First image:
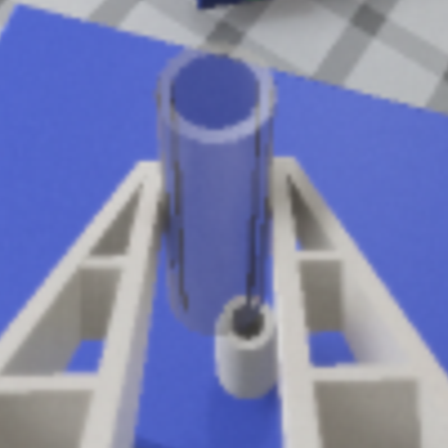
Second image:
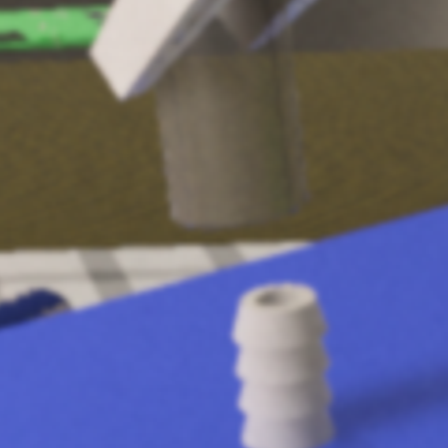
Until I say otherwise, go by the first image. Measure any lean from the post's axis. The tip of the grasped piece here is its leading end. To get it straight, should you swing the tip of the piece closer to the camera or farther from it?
farther
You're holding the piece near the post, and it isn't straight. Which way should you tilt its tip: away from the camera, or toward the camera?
away
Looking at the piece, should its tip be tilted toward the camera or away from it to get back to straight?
away
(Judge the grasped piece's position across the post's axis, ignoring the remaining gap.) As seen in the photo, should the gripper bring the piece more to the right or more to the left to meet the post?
It should bring it more to the right.
